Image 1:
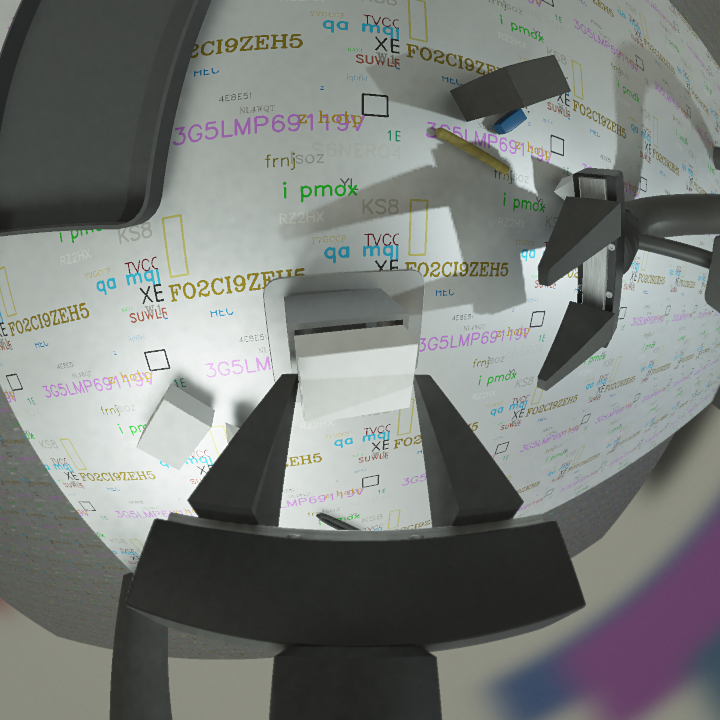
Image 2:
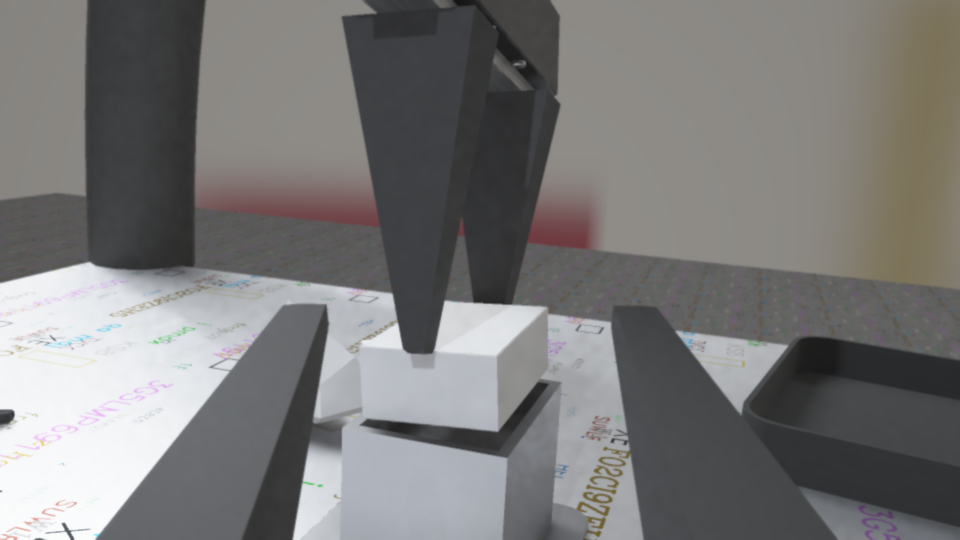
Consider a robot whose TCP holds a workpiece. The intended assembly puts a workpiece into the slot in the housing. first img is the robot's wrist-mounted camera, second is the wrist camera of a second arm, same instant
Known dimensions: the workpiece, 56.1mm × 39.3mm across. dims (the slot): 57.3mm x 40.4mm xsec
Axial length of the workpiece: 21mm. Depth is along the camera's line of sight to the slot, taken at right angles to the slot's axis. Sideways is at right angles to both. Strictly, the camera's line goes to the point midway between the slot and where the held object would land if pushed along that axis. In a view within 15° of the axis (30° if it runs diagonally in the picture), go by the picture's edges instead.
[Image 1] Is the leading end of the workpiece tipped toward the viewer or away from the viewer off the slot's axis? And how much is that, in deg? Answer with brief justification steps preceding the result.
If it were straight, the workpiece would be seen about 31° from end-on
It's seen about 35° from end-on
Its rear end leans 35 - 31 = 4° away from the viewer, so its leading end points toward the viewer
So: 4° toward
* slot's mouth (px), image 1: (351, 359)
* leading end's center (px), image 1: (350, 362)
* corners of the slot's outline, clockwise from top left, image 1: (294, 330), (403, 319), (399, 383), (301, 397)
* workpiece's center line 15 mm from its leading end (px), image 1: (356, 378)
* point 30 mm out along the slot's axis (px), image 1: (365, 389)
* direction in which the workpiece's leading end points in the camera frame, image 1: [-0.25, -0.52, 0.81]
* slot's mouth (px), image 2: (461, 402)
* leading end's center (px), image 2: (462, 392)
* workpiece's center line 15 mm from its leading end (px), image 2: (461, 344)
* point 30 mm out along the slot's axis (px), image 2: (466, 306)
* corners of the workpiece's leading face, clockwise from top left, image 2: (362, 418), (435, 361), (548, 369), (498, 432)
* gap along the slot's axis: 2.9 mm
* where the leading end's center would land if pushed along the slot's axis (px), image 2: (462, 401)
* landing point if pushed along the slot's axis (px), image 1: (348, 360)

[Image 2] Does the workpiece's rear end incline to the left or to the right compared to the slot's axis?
left

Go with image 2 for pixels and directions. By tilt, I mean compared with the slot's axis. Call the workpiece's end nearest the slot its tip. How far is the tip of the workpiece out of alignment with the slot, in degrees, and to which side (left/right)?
4 degrees, right

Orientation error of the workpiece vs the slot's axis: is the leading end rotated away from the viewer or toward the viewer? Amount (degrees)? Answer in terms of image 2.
1° toward
